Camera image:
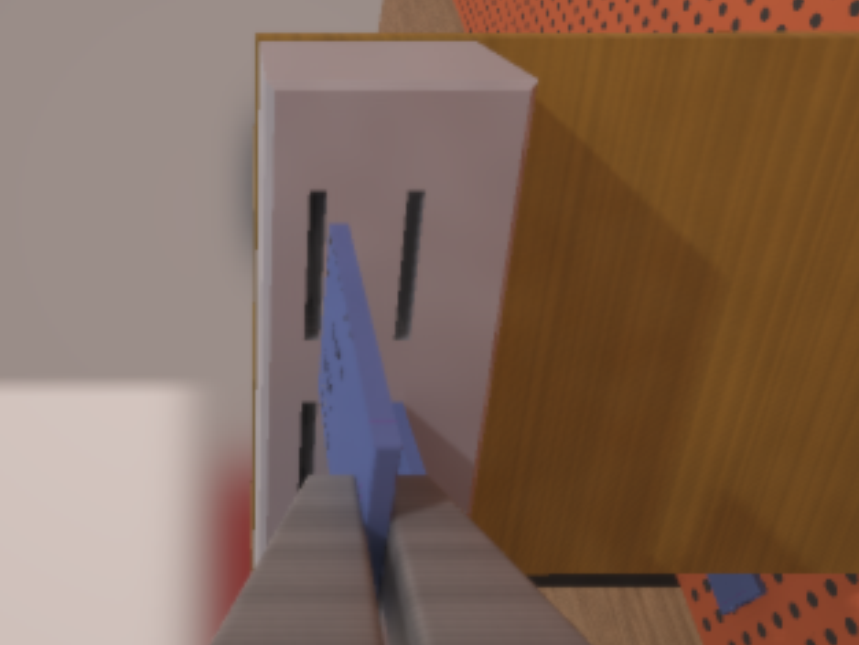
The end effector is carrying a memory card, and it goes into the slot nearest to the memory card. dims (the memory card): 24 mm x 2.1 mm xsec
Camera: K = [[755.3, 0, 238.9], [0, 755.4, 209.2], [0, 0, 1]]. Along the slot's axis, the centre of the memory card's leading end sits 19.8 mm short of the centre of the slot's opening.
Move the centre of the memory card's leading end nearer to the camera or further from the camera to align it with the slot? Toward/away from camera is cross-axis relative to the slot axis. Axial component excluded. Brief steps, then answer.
Leading end at (332, 310), slot at (314, 268)
Gap along the axis ≈ 19.8 mm
Pushed straight in, it lands at (315, 239)
Its miss has a component of 28.4 px nearer to the camera
Scale that way ≈ 6.23 px/mm
Offset = 28.4 / 6.23 = 4.6 mm
So: further

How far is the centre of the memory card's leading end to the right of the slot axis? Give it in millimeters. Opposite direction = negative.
1.0

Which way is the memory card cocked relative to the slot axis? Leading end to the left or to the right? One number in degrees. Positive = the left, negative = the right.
-2

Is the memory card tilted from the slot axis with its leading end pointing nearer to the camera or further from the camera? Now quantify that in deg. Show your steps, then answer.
If it were straight, the memory card would be seen about 31° from end-on
It's seen about 38° from end-on
Its rear end leans 38 - 31 = 7° further from the camera, so its leading end points nearer to the camera
So: 7 deg nearer
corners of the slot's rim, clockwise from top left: (309, 190), (327, 190), (319, 340), (303, 340)
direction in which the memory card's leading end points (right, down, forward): [0.00, -0.50, 0.87]
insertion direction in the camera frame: [0.00, -0.39, 0.92]
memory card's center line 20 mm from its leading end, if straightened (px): (357, 418)
